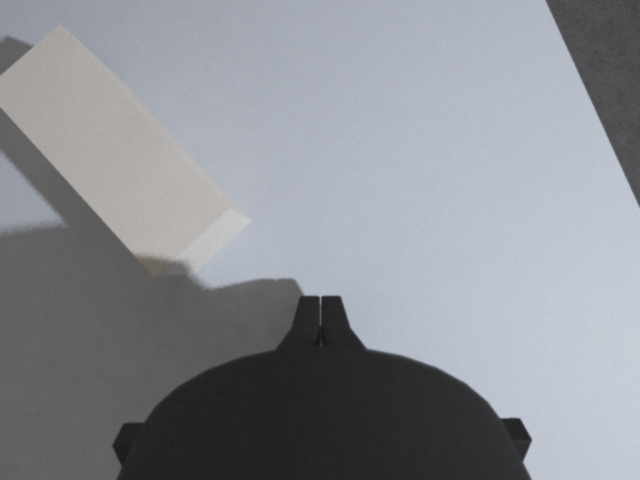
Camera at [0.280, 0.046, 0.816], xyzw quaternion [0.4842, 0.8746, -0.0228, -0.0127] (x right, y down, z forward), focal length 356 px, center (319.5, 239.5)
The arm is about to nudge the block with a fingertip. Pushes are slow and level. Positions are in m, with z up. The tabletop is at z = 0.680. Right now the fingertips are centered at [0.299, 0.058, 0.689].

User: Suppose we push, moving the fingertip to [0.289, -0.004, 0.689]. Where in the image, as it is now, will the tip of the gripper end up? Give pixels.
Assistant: [189, 206]

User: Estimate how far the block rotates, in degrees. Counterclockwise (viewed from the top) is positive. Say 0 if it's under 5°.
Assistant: 0
